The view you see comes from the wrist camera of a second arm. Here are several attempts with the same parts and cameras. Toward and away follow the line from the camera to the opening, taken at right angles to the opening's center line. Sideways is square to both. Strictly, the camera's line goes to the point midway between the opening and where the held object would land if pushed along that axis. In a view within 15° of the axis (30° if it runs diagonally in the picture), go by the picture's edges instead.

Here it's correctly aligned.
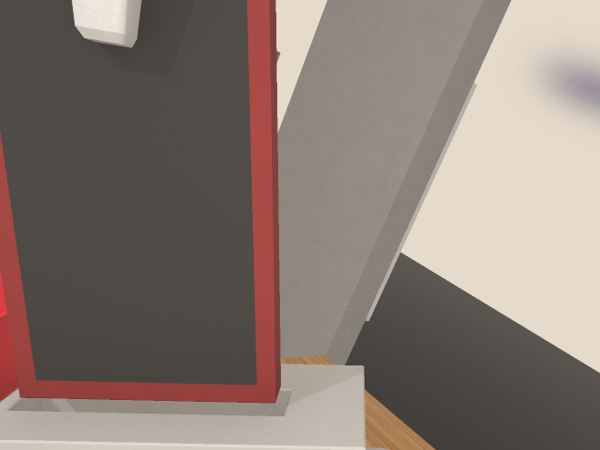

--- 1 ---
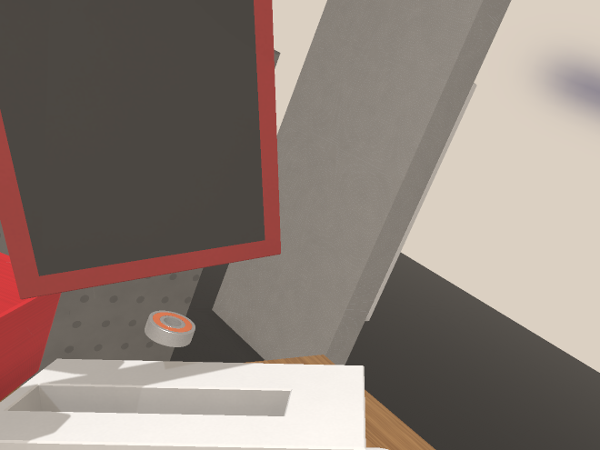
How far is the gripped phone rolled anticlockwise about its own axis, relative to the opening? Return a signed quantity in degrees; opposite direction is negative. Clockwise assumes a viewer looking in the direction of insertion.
30
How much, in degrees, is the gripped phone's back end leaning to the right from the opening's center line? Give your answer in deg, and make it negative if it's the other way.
-3
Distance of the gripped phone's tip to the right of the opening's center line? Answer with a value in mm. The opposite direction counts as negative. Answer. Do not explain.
3.7

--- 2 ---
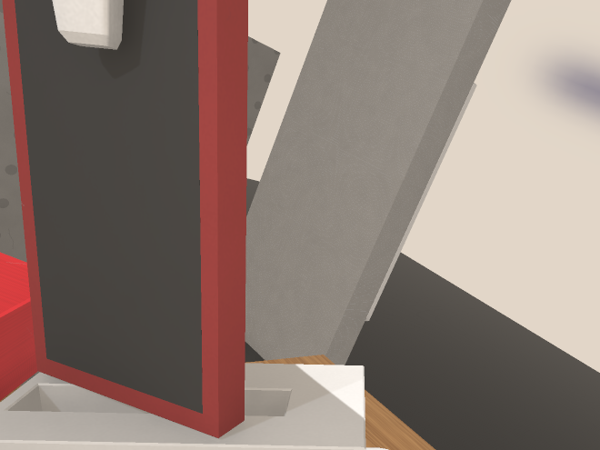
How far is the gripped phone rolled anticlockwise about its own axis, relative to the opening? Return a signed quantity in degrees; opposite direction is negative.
-27
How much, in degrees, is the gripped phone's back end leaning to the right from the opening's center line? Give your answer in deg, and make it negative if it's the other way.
2
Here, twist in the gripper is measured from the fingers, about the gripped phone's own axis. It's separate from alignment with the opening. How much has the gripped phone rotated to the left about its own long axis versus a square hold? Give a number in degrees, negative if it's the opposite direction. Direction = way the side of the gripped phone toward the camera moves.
27
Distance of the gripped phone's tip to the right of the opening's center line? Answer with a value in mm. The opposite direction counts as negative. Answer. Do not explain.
-5.0

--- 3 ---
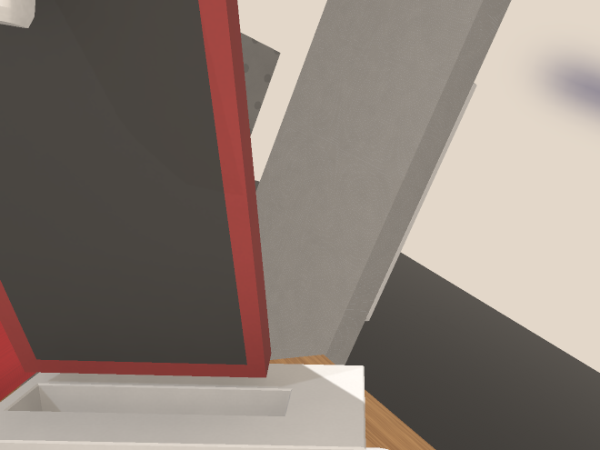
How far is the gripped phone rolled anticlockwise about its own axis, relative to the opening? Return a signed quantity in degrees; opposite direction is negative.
0
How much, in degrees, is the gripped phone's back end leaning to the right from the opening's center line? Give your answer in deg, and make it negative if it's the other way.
-8
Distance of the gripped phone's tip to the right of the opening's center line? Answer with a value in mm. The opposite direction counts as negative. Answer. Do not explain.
-0.2

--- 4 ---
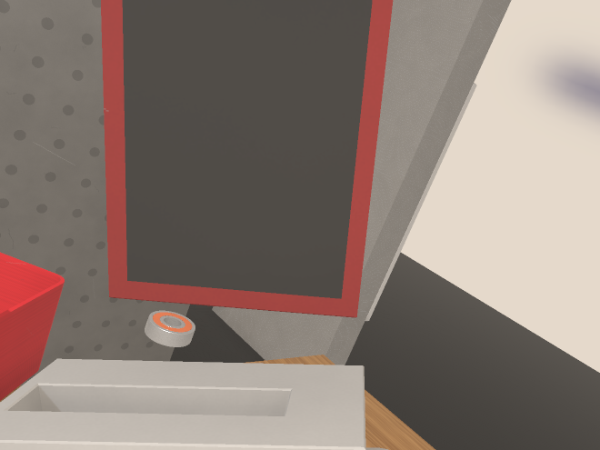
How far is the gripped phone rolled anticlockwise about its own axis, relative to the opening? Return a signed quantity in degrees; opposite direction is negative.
3
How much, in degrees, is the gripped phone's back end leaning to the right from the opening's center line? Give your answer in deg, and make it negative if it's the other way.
4
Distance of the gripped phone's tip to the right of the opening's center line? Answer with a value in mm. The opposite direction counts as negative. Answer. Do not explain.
21.8

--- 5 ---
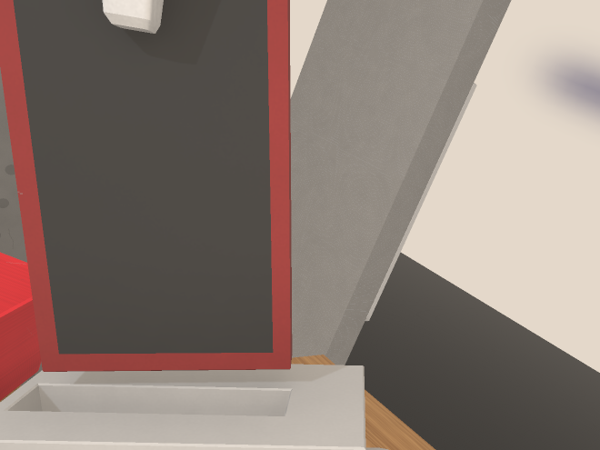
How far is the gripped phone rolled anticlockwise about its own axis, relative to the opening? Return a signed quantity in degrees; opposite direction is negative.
4
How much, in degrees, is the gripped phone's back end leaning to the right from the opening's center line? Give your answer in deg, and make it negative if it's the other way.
0
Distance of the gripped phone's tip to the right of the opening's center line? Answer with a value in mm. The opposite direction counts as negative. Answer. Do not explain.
5.0

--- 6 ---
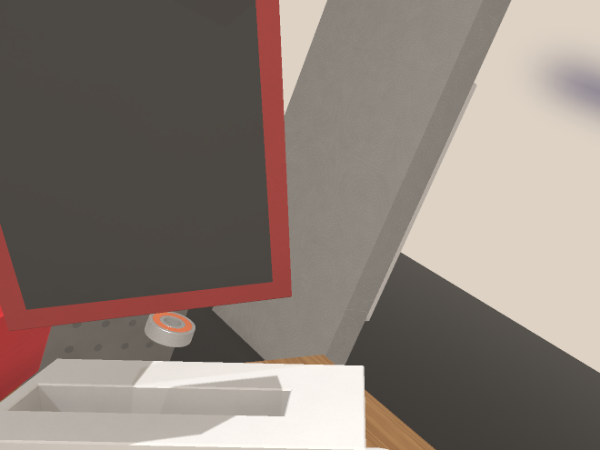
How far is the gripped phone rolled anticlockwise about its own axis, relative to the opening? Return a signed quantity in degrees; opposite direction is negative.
16
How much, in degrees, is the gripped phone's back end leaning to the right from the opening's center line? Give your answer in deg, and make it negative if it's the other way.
-5
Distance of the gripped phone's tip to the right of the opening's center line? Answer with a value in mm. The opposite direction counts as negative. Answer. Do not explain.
2.8

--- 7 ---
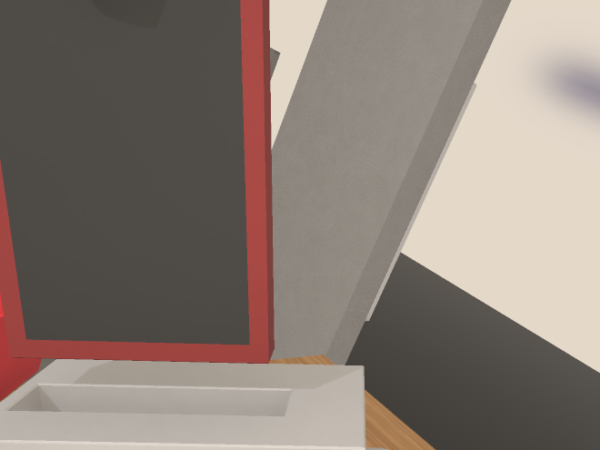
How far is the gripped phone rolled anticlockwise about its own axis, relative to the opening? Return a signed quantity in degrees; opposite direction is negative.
0
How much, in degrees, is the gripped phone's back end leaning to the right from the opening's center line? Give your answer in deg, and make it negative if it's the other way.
0
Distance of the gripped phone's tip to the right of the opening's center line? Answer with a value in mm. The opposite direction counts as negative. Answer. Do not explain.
-1.1
